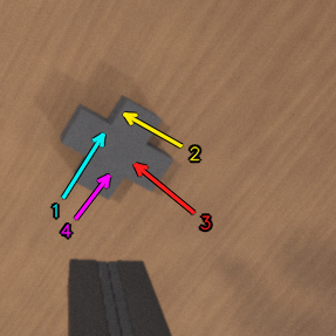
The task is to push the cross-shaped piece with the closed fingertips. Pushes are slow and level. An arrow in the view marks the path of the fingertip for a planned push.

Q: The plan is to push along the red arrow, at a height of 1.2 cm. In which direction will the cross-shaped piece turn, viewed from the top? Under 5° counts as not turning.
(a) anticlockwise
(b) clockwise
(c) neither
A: c
